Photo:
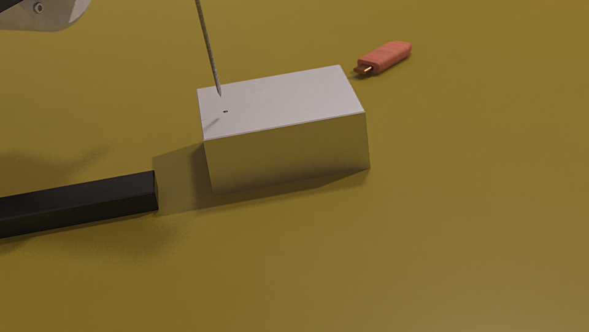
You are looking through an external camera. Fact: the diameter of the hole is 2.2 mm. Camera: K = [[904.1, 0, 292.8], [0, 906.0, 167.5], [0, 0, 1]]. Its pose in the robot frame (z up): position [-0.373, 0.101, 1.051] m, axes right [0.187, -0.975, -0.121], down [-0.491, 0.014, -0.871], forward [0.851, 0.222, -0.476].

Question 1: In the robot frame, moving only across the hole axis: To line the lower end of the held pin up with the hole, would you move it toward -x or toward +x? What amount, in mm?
+x, 1.7 mm

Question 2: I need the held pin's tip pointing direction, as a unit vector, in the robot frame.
[0.03, -0.06, -1.00]

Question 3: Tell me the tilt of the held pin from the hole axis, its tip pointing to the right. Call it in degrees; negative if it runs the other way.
4

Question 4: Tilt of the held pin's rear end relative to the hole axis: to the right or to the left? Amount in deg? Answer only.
left, 4 deg
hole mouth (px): [225, 111]
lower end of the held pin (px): [220, 97]
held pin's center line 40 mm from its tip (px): [199, 7]
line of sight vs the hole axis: 66 deg
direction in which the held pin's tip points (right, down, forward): [0.18, 0.85, 0.49]
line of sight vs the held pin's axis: 66 deg
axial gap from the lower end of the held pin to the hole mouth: 7.6 mm
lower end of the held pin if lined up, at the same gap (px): [222, 95]
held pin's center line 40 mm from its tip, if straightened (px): [205, 6]
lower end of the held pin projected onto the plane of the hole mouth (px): [223, 113]
